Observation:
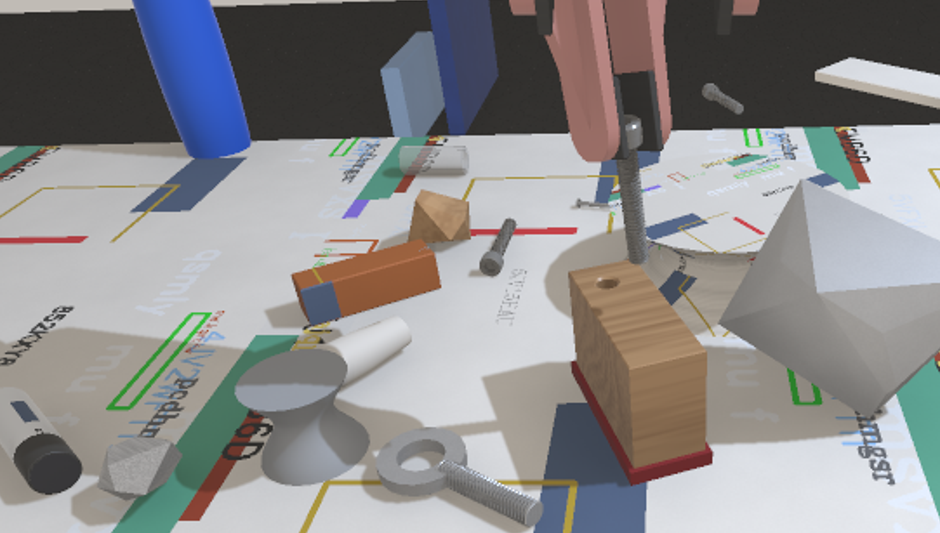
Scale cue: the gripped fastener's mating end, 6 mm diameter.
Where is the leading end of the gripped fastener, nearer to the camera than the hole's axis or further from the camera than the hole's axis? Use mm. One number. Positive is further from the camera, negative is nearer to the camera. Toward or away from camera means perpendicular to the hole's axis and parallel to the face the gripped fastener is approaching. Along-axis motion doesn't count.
-18
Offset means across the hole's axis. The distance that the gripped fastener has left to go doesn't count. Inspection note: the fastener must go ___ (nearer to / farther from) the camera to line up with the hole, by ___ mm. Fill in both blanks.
Farther from, 18 mm
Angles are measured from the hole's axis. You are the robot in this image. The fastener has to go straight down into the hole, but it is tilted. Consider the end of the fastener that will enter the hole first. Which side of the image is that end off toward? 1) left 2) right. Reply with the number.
2
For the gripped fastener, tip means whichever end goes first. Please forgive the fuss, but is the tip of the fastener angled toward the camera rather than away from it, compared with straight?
No
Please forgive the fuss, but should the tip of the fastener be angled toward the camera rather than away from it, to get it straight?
Yes
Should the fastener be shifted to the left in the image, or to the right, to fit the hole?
It should be shifted to the left.
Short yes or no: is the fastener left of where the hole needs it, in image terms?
No
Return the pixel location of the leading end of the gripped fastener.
(638, 259)
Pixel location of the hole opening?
(606, 282)
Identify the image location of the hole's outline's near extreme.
(607, 287)
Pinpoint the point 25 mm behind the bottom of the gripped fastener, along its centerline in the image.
(629, 180)
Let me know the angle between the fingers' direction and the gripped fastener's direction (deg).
20°
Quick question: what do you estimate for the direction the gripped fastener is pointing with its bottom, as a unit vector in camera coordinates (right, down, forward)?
[0.10, 0.74, 0.66]
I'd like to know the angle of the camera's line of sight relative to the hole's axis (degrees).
61°
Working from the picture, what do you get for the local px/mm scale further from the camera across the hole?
1.6
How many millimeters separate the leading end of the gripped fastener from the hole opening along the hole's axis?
17 mm
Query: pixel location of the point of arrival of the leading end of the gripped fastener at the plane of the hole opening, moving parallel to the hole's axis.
(640, 309)
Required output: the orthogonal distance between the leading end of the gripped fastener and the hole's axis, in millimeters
20 mm
